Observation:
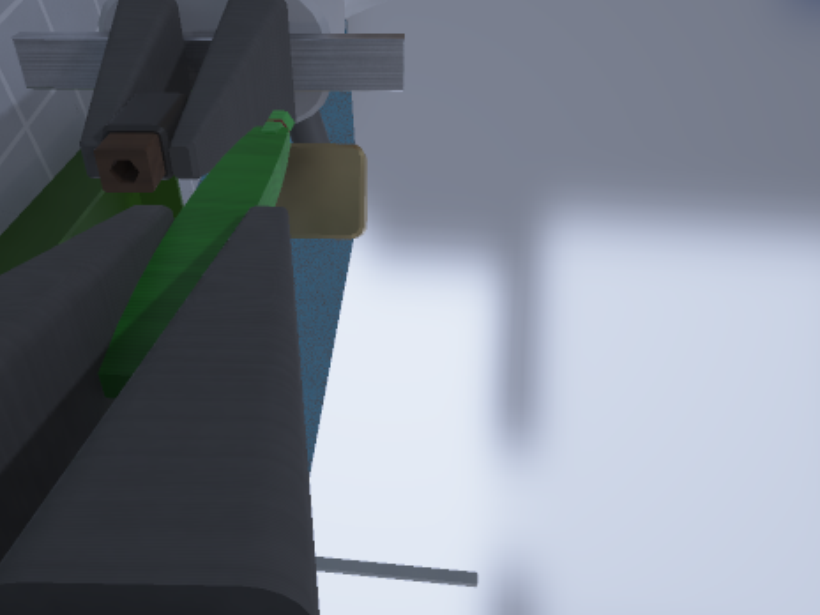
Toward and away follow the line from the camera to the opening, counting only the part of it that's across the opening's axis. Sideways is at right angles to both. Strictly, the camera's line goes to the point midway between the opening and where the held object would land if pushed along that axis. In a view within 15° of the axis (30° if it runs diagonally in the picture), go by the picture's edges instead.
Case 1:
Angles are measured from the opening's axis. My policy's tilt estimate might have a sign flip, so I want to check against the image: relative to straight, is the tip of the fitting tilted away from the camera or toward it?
The tip is tilted toward the camera.
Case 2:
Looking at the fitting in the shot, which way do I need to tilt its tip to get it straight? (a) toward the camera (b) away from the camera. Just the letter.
b
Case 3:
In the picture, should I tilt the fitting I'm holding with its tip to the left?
Yes
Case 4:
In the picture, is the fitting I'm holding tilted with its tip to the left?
No
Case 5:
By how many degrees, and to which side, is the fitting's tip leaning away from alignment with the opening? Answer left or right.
3.3 degrees, right
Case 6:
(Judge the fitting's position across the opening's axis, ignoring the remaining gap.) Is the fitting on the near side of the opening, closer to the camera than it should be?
Yes
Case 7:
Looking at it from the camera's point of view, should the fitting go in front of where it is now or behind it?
behind
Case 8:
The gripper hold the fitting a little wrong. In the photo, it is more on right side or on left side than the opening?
Right side
